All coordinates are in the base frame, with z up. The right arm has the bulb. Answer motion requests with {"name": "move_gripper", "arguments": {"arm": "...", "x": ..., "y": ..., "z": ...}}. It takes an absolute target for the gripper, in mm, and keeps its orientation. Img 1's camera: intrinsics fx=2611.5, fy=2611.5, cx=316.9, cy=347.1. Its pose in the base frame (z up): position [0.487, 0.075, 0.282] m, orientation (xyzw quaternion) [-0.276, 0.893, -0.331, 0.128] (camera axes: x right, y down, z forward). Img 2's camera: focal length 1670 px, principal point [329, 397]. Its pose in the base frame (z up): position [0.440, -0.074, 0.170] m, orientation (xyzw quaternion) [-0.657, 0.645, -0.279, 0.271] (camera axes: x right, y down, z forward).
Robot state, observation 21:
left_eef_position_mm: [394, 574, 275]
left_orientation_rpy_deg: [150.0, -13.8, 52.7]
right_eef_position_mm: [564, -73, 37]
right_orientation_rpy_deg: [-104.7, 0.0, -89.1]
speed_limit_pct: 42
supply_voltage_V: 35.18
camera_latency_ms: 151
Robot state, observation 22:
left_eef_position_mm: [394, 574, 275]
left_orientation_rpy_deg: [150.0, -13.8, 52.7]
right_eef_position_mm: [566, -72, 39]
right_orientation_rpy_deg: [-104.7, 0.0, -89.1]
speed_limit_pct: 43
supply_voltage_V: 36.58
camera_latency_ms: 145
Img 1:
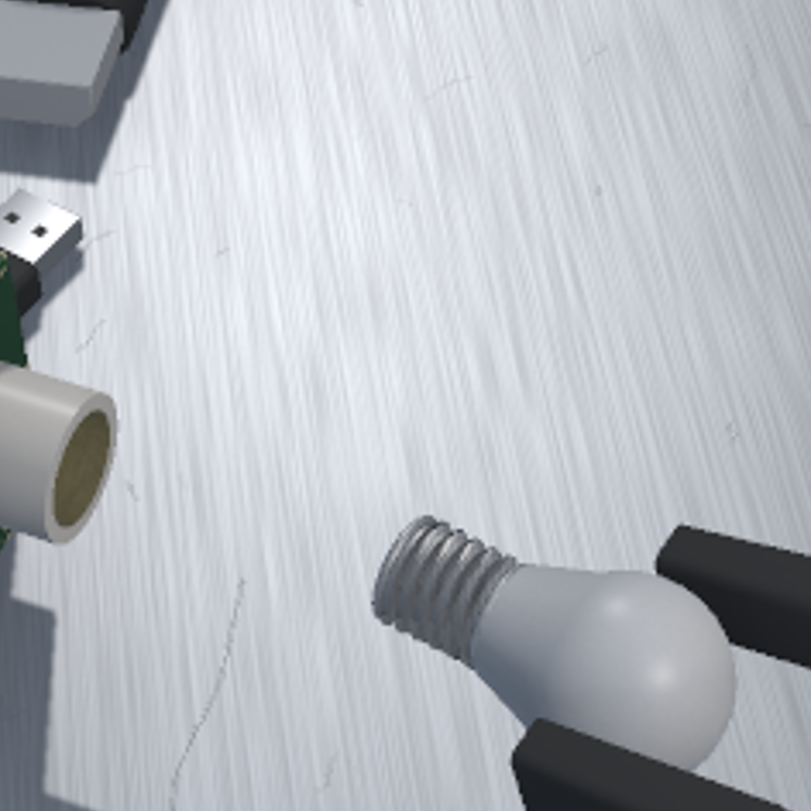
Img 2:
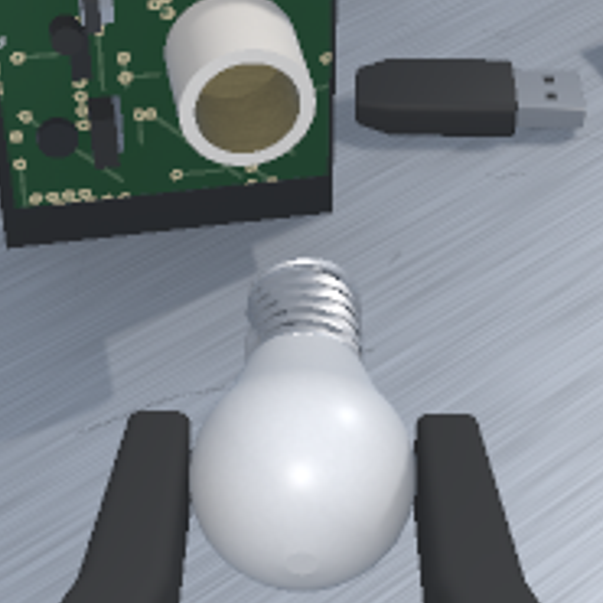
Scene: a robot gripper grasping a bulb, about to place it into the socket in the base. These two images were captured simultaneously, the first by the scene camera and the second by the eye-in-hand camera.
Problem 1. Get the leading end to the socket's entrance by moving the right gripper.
{"name": "move_gripper", "arguments": {"arm": "right", "x": 607, "y": -63, "z": 38}}
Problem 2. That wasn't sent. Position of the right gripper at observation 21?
[564, -73, 37]
